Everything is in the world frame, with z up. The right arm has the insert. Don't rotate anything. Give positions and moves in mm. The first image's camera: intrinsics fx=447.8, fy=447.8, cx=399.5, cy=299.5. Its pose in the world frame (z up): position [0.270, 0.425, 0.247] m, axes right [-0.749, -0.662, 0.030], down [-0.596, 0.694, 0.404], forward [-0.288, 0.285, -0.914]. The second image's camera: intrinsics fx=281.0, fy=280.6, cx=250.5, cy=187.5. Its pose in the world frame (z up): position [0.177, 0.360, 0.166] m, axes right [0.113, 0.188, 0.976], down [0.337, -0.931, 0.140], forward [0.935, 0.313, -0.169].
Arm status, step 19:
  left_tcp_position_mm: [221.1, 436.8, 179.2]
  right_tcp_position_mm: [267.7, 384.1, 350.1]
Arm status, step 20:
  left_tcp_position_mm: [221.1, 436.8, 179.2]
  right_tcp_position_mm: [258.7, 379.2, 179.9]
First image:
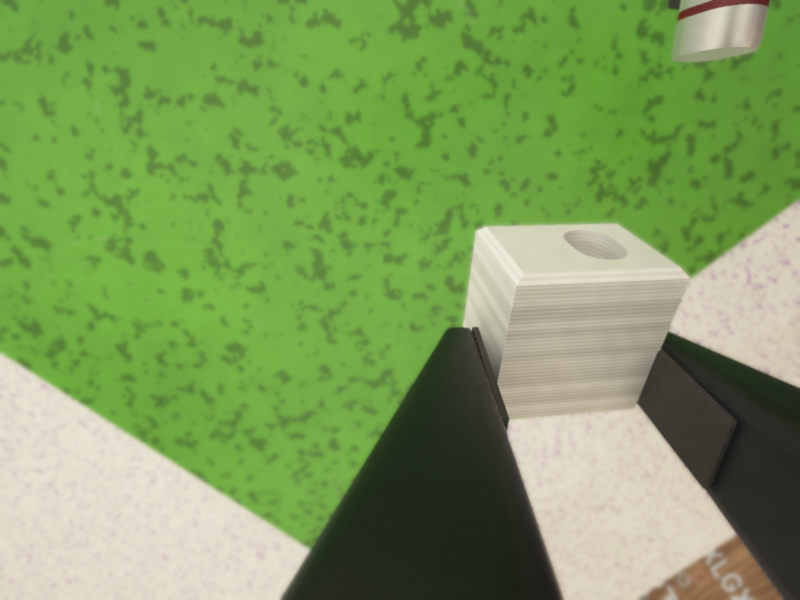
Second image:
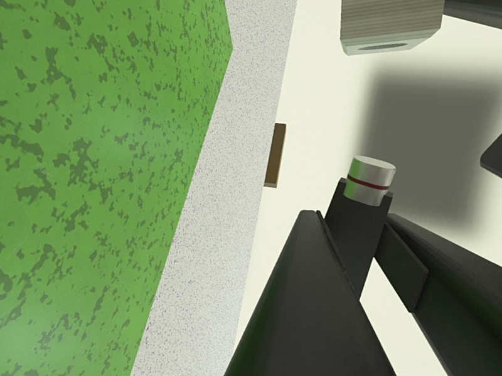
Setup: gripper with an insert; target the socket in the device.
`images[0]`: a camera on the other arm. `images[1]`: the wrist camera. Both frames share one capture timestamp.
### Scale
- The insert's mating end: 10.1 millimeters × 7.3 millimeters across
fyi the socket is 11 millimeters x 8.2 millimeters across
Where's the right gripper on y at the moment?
379.2 mm
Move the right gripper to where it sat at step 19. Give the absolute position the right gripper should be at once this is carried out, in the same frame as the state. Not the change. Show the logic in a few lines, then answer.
Now at [258.7, 379.2, 179.9]
Move by [9.0, 4.9, 170.2]
x: 258.7 + 9.0 = 267.7
y: 379.2 + 4.9 = 384.1
z: 179.9 + 170.2 = 350.1
Answer: [267.7, 384.1, 350.1]
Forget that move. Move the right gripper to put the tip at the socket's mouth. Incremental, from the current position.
[-9.8, 25.9, -2.3]
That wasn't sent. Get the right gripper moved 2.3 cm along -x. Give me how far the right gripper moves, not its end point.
[-23.0, 0.0, 0.0]
